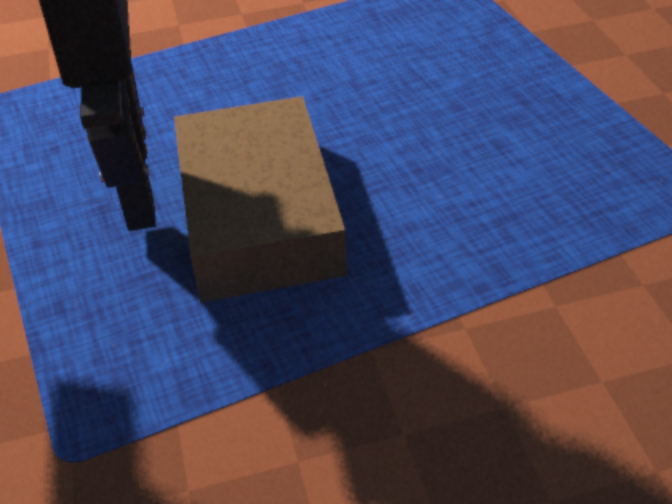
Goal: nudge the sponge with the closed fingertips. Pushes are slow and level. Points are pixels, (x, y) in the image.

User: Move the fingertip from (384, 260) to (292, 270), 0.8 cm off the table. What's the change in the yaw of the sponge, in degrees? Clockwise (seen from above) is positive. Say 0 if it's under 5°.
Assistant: 21

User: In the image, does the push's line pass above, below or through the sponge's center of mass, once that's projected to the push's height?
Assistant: Below it

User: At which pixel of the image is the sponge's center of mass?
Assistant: (255, 191)

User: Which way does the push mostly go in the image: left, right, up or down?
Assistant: left
